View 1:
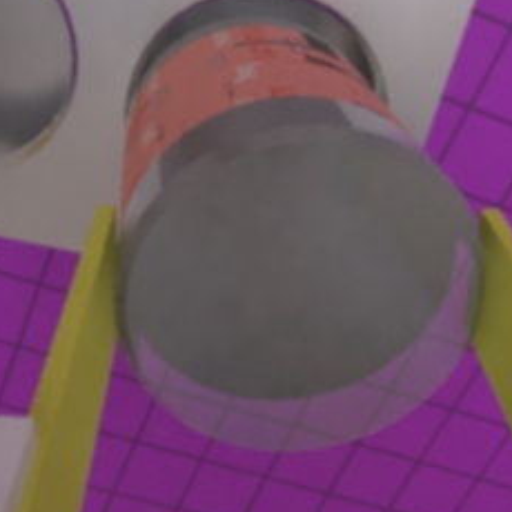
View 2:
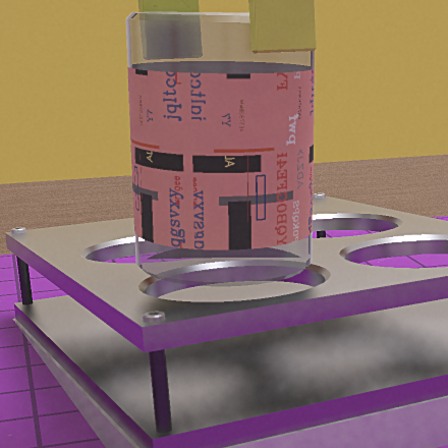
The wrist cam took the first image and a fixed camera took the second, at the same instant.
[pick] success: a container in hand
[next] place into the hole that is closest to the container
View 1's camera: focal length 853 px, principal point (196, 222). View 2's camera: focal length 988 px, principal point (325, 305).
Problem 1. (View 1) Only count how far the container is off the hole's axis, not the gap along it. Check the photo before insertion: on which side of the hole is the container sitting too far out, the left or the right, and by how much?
The left, 2.3 mm
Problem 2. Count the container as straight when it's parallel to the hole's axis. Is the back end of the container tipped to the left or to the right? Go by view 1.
right
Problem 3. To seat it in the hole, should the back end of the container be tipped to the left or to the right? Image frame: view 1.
left
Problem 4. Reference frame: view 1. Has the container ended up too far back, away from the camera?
Yes
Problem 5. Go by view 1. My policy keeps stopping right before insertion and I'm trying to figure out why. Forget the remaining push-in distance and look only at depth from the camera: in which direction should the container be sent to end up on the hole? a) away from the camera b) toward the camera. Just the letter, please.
b
